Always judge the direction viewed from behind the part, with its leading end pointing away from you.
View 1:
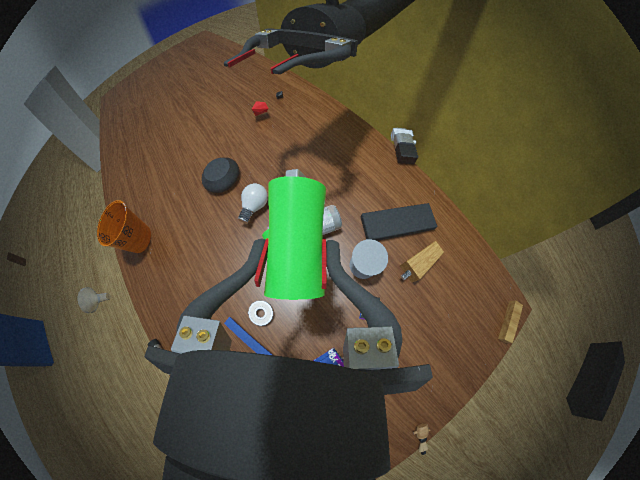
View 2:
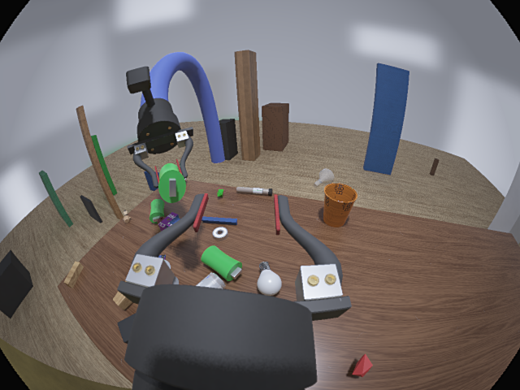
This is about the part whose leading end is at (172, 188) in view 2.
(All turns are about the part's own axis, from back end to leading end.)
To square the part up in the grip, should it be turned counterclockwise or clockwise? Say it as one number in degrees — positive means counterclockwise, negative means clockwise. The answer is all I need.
-17
